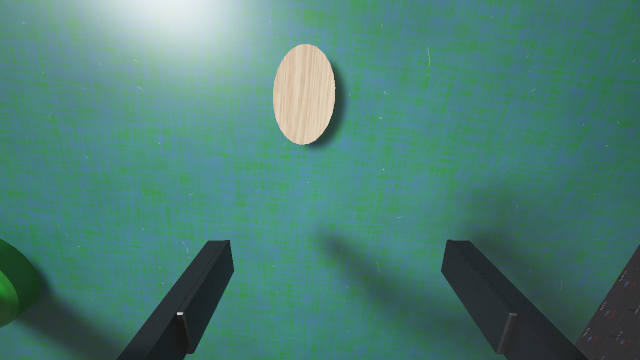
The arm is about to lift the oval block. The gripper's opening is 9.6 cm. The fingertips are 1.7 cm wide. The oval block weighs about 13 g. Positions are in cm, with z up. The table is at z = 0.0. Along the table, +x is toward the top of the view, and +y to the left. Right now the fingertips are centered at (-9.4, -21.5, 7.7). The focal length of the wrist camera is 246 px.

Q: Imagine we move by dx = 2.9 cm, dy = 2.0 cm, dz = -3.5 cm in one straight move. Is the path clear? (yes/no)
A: yes

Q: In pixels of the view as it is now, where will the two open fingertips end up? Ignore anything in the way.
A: (211, 171) and (386, 171)

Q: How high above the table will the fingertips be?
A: 4.3 cm
